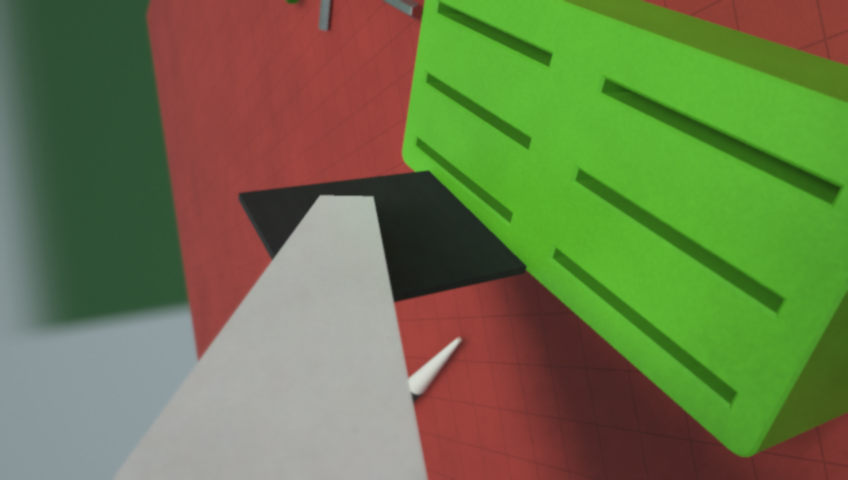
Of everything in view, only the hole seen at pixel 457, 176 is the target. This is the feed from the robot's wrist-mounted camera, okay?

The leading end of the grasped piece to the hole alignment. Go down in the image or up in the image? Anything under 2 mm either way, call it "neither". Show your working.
Leading end at (472, 216), hole at (457, 176)
Gap along the axis ≈ 0.3 mm
Pushed straight in, it lands at (473, 216)
Its miss has a component of 42.0 px down in the image
Scale that way ≈ 3.82 px/mm
Offset = 42.0 / 3.82 = 11.0 mm
Final answer: Up

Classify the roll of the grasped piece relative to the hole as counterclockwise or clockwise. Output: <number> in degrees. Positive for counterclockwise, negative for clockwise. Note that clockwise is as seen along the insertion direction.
-3

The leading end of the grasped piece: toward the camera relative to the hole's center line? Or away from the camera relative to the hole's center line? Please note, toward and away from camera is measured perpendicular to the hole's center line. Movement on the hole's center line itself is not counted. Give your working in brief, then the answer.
Leading end at (472, 216), hole at (457, 176)
Gap along the axis ≈ 0.3 mm
Pushed straight in, it lands at (473, 216)
Its miss has a component of 12.3 px toward the camera
Scale that way ≈ 2.1 px/mm
Offset = 12.3 / 2.1 = 5.9 mm
Final answer: Toward

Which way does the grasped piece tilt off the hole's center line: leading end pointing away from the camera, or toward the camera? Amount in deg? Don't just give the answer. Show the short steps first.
Leading end at (472, 216)
50 mm back along its center line: (285, 247)
If it were straight, that would be at (286, 239)
The difference has a component of 1.3 px away from the camera
At about 1.4 px/mm, that's 1.3 / 1.4 = 0.9 mm
Its tail end leans asin(0.9 / 50) = 1° that way, so its leading end points toward the camera
Final answer: 1 degree toward

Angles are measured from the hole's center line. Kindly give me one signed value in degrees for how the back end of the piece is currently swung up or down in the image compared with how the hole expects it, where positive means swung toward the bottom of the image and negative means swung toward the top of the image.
+2°

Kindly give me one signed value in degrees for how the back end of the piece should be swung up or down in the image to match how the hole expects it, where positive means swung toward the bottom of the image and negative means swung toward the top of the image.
-2°
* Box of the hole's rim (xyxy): [413, 136, 510, 223]
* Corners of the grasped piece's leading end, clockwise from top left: (429, 170), (527, 266), (525, 273), (428, 176)
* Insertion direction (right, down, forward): [0.86, -0.12, 0.49]
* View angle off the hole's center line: 57 degrees
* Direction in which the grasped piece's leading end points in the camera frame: [0.87, -0.15, 0.47]
